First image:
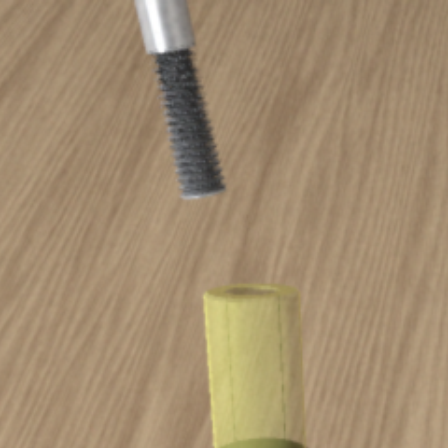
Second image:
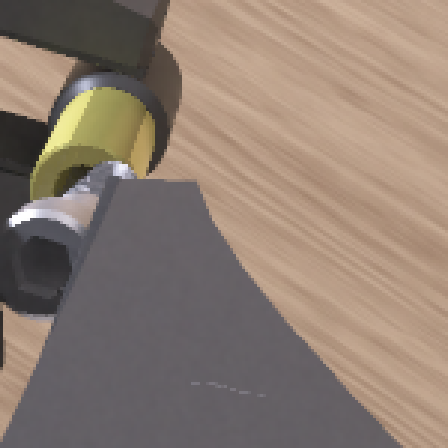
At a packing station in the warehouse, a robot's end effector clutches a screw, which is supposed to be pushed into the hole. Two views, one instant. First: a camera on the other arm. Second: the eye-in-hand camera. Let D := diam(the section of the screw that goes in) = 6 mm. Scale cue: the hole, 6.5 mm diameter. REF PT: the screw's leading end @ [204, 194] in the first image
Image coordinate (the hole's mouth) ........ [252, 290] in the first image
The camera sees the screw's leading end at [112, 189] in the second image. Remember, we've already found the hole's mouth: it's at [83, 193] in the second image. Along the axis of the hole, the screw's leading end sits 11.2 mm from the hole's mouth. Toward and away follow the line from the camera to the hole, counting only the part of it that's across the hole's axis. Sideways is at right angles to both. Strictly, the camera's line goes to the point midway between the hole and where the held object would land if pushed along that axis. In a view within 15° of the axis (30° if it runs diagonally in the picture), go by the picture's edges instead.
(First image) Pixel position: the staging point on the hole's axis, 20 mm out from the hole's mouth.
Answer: [242, 119]

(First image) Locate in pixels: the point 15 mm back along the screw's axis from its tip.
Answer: [175, 65]

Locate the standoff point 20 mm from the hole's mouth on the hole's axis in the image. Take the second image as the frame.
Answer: [54, 264]

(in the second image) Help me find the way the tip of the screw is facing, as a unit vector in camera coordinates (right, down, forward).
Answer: [0.04, -0.16, 0.99]

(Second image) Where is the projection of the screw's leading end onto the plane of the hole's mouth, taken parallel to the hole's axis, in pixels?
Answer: [125, 153]

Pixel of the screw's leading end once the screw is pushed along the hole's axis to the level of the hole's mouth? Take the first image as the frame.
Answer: [210, 286]

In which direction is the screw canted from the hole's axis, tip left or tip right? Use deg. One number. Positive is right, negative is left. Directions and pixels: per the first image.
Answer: 8.8

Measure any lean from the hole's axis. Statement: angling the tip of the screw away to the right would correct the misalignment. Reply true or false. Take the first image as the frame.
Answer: false

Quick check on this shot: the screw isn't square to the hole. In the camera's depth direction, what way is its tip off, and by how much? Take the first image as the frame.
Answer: Away from the camera, 3.5°

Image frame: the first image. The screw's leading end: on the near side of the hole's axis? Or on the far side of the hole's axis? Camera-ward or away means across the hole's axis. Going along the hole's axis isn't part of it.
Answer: far side
